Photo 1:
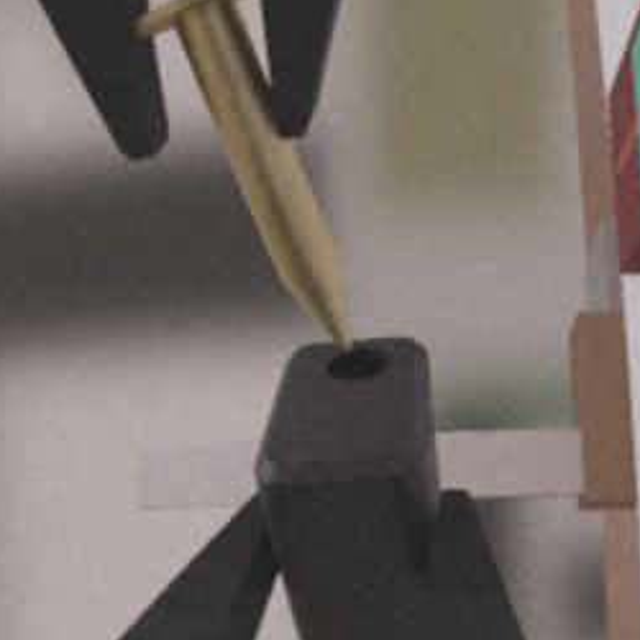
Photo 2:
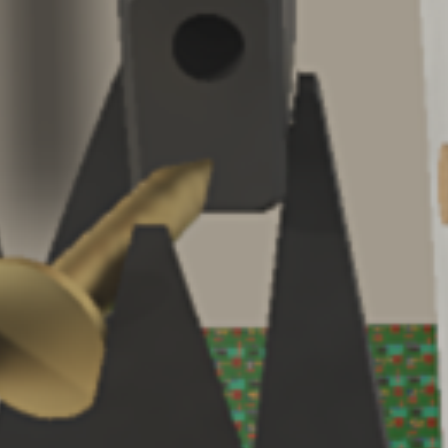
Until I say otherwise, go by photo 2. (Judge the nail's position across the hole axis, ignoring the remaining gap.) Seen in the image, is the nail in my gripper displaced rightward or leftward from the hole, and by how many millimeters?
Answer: Rightward, 2.5 mm

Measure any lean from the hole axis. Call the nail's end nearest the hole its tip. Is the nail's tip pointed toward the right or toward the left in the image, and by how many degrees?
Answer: Toward the right, 17°

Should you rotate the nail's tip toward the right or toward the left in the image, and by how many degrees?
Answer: Toward the left, 17°

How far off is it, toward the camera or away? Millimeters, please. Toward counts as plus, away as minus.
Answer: -8.8 mm

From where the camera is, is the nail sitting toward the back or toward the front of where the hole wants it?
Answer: back
